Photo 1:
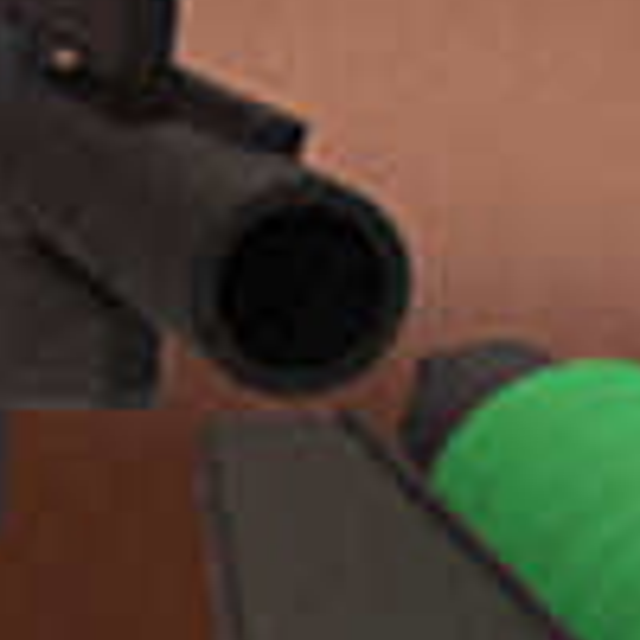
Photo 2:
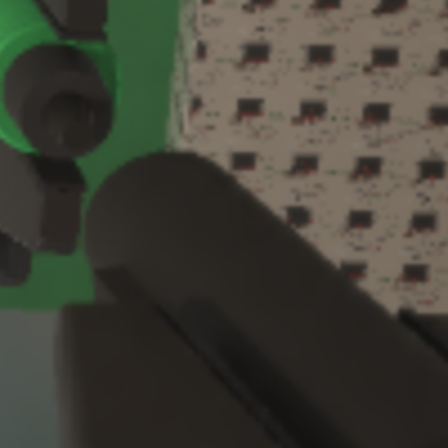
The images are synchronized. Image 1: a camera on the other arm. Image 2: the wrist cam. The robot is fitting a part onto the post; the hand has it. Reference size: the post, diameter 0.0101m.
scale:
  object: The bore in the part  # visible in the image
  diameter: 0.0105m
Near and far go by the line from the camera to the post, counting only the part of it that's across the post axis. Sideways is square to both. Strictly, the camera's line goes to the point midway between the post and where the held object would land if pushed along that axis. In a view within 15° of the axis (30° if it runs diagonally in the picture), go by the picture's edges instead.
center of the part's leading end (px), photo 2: [163, 226]
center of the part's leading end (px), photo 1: [300, 289]
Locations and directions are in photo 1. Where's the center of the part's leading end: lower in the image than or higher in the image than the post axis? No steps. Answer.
lower
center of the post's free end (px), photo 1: [439, 377]
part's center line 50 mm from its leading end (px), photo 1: [95, 162]
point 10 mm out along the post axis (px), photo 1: [376, 317]
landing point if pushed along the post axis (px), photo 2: [111, 145]
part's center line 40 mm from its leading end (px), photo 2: [349, 418]
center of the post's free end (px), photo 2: [78, 135]
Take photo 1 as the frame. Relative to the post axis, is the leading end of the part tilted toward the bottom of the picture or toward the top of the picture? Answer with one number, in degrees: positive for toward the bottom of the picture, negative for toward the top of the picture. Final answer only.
-6
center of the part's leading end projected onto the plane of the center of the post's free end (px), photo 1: [448, 434]
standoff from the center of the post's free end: 25.1 mm
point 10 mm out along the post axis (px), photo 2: [95, 164]
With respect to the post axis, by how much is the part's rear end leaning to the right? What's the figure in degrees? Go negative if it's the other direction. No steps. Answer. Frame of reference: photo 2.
5
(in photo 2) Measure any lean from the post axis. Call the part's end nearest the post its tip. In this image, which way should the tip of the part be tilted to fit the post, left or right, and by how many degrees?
Right, 5 degrees
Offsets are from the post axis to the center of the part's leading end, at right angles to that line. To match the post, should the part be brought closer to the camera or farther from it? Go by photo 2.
Closer
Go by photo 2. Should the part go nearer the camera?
Yes
